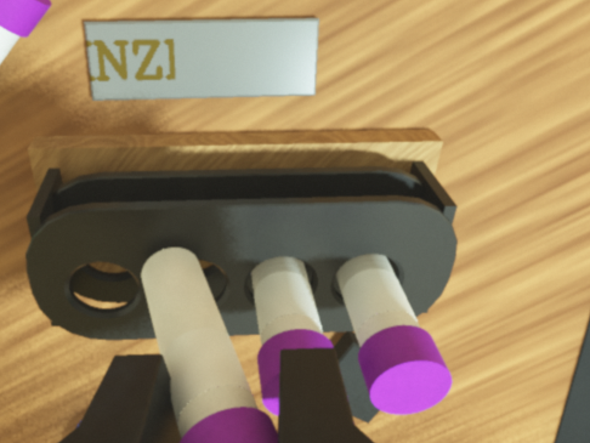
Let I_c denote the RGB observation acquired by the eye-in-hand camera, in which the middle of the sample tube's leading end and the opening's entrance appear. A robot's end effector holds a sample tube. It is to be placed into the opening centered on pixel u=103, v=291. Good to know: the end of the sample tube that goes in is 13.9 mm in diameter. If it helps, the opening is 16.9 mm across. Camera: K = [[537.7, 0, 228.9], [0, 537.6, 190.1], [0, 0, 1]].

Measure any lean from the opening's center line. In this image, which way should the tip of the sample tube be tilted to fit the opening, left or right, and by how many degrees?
Right, 12.6 degrees
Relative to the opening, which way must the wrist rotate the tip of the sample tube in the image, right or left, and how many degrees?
Right, 12.6 degrees
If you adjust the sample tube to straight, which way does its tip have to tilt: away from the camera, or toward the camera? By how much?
Toward the camera, 5.0 degrees
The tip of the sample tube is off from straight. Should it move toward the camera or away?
toward
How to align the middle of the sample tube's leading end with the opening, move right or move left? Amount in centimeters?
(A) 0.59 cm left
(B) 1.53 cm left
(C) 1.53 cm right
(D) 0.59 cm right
B
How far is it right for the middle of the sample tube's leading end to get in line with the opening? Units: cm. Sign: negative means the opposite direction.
-1.53
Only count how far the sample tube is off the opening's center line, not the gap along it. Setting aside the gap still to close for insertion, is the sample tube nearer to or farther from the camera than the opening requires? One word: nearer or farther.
nearer
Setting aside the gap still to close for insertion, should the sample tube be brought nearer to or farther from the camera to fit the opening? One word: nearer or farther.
farther
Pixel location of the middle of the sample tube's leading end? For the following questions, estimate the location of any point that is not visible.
[170, 269]
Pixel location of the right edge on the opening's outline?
[137, 294]
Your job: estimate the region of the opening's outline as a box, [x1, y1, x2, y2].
[68, 264, 137, 315]
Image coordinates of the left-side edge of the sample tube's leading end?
[144, 270]
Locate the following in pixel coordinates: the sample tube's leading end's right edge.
[195, 268]
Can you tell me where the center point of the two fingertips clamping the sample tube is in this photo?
[231, 395]
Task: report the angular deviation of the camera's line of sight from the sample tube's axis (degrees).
38.5 degrees
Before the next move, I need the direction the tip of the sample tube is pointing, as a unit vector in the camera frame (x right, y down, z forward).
[-0.29, -0.47, 0.83]
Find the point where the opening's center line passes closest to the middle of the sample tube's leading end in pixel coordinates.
[102, 295]
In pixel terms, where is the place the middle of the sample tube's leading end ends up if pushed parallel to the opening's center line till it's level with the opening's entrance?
[170, 265]
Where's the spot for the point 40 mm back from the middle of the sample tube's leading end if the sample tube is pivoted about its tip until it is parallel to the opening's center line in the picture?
[162, 418]
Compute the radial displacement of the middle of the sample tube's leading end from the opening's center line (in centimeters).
1.86 cm
